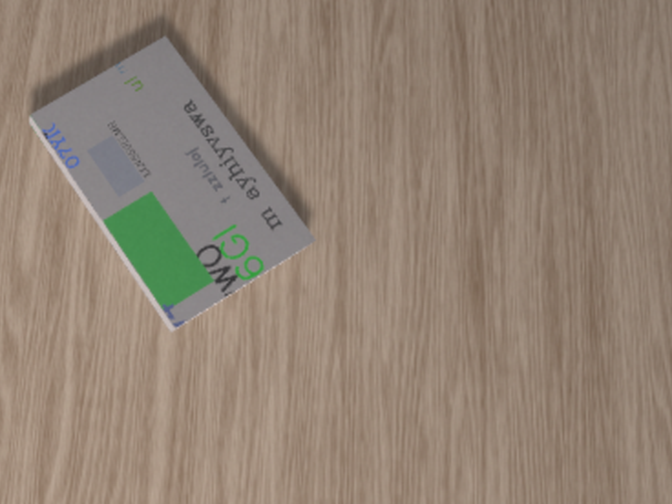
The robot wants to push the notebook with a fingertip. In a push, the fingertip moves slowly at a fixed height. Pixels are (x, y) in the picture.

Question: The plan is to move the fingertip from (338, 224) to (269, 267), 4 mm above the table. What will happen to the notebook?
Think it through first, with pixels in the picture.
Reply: In the picture, it goes mostly left.
The center of mass is at (168, 179).
The push's line passes below the center of mass.
Pushing left, below the center of mass, turns it clockwise.
Answer: It slides, and turns clockwise by about 20° (seen from above).
